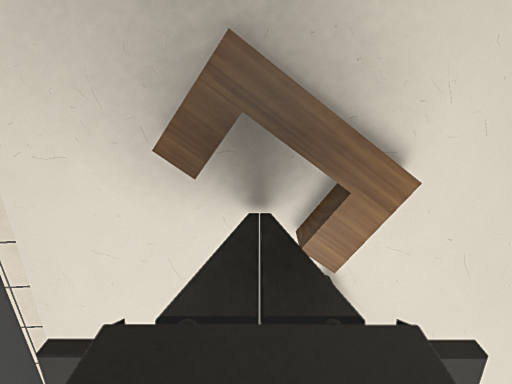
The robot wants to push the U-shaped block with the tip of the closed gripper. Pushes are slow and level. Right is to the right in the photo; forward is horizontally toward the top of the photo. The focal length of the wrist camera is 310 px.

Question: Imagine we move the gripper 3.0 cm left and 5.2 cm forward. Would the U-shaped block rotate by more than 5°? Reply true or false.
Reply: true

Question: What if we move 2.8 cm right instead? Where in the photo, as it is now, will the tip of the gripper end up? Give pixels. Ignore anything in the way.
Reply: [311, 219]
